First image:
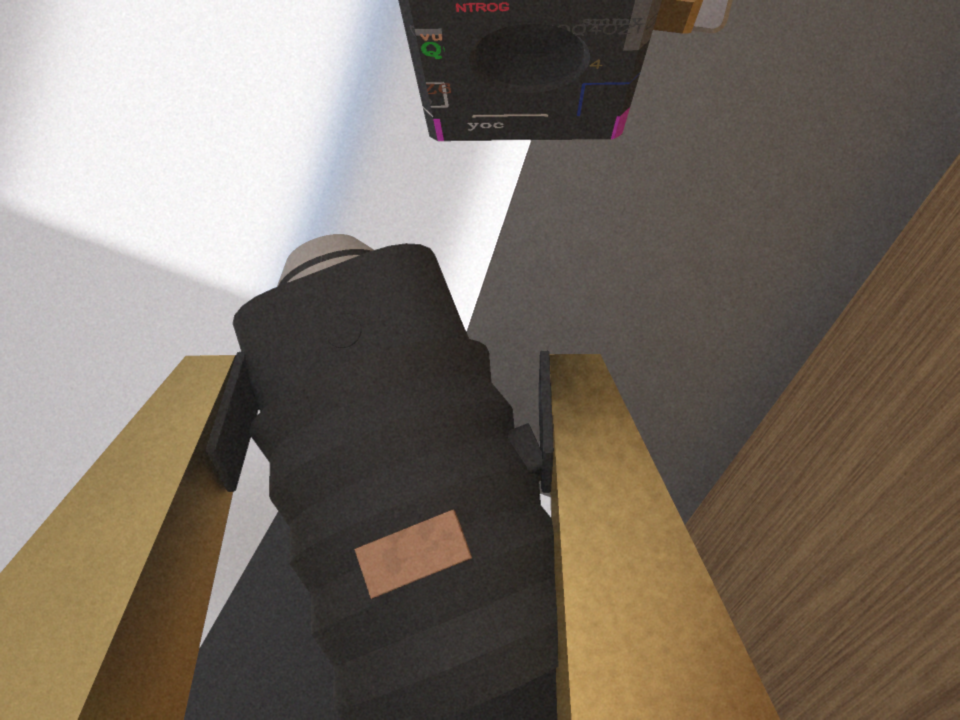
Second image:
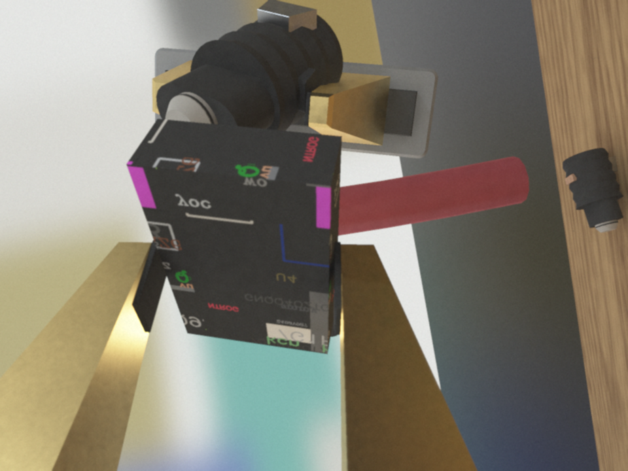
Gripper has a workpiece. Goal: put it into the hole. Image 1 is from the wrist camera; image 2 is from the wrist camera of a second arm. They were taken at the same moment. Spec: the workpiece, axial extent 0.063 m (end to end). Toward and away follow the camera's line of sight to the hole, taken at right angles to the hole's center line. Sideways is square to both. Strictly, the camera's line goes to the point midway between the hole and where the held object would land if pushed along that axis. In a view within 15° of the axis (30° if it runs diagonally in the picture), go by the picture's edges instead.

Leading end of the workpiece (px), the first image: (323, 255)
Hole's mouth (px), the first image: (529, 61)
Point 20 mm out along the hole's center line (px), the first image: (530, 185)
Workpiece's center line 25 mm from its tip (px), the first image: (378, 408)
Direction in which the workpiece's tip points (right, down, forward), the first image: [-0.36, -0.89, 0.27]
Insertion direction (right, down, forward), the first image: [0.00, -0.98, 0.18]
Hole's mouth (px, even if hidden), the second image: (263, 222)
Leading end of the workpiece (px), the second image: (180, 129)
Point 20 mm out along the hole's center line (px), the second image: (281, 168)
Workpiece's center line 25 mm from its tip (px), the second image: (237, 95)
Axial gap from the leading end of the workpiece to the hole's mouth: 30 mm
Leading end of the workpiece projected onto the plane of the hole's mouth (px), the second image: (136, 201)
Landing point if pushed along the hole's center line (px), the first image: (331, 71)
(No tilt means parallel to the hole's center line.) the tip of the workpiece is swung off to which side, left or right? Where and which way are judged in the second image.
left
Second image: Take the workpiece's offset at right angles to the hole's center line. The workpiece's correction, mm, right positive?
28 mm
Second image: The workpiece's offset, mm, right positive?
-28 mm
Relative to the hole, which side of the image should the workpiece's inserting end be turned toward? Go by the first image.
Right
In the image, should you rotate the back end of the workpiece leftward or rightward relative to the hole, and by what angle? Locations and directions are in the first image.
Leftward, 21°
